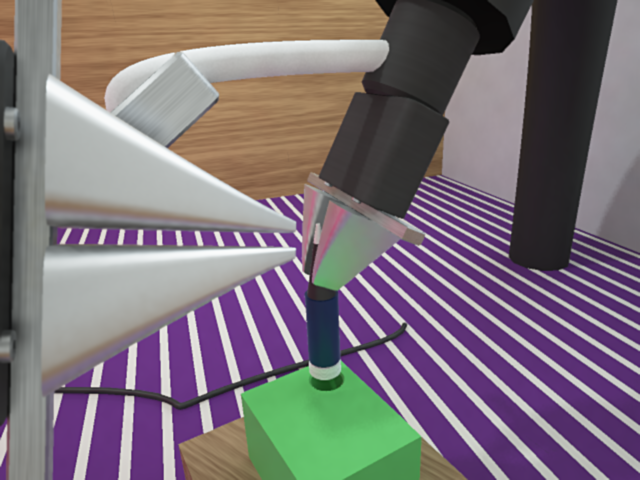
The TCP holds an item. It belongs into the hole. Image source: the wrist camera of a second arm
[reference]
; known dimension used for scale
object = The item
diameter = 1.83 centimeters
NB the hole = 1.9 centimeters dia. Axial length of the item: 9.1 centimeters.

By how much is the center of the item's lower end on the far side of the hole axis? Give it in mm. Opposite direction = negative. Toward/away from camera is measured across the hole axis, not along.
-1
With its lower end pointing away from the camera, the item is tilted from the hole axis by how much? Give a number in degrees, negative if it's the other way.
0
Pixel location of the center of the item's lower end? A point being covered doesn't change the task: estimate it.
[325, 371]
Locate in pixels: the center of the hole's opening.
[326, 379]
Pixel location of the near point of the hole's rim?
[327, 389]
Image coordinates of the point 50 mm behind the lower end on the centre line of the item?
[321, 294]
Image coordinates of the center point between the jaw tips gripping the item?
[319, 281]
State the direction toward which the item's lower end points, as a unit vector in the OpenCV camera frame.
[0.04, 0.93, 0.37]
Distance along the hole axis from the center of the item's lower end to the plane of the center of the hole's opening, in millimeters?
6 mm
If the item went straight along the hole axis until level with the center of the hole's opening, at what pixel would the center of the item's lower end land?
[325, 379]
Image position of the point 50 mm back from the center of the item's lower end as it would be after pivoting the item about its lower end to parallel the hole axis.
[321, 294]
